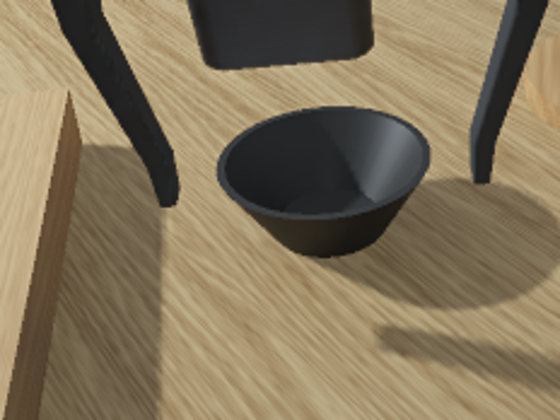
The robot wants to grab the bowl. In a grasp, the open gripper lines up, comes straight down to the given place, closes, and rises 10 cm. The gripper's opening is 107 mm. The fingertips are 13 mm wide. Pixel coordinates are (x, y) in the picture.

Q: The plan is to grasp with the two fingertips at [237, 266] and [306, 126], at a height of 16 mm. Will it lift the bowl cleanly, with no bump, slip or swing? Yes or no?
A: Yes
